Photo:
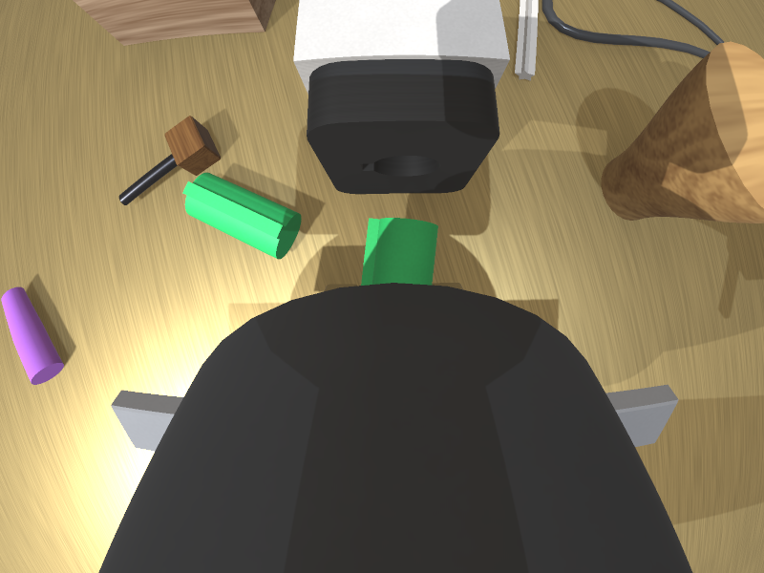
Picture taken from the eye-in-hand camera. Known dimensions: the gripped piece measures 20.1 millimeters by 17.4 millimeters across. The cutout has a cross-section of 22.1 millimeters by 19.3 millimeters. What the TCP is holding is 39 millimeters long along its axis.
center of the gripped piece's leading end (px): [408, 223]
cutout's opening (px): [406, 166]
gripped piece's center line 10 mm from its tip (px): [404, 257]
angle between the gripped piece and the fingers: 63°
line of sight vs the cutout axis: 72°
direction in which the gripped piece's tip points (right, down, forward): [0.11, -0.99, -0.01]
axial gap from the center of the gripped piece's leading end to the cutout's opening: 15.0 mm
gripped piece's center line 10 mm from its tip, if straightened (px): [409, 257]
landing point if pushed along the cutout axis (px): [407, 173]
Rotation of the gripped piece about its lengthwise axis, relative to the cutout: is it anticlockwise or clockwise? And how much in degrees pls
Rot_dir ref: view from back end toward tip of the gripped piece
0°
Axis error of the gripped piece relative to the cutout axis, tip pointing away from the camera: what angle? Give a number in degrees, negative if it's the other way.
-1
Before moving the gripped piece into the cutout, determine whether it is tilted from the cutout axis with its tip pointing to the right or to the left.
right
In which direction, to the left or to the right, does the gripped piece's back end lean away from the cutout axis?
left
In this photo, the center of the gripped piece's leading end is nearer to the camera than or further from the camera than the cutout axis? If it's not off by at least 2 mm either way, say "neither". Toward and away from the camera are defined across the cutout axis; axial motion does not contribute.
further
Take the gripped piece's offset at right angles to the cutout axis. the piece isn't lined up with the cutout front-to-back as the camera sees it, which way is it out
back, away from the camera
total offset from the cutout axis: 7.2 mm
